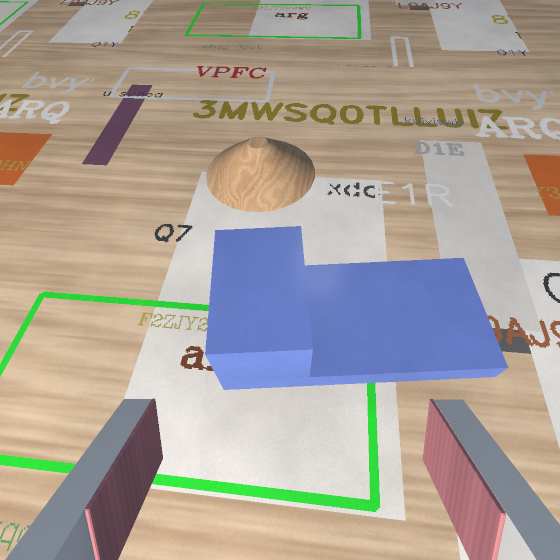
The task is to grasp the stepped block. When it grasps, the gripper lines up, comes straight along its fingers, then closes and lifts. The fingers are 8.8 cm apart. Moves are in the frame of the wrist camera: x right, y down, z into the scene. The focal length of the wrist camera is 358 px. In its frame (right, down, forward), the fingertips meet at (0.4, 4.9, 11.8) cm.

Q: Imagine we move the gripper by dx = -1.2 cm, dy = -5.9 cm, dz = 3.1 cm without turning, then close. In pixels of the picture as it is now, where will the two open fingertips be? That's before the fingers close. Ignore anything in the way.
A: (156, 257) and (366, 255)

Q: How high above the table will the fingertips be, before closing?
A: 4.3 cm

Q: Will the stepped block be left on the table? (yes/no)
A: no

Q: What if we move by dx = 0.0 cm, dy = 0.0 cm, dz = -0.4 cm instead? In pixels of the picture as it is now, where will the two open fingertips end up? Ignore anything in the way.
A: (155, 434) and (431, 435)

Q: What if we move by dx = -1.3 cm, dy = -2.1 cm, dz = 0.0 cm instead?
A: (119, 366) and (384, 366)

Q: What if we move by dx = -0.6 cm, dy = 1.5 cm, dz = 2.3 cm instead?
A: (165, 443) and (387, 444)

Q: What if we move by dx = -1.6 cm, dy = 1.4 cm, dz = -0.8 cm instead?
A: (100, 486) and (385, 489)

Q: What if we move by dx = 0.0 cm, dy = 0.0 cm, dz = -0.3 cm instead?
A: (156, 433) and (430, 434)

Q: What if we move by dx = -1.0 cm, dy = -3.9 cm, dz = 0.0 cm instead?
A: (131, 311) and (396, 309)
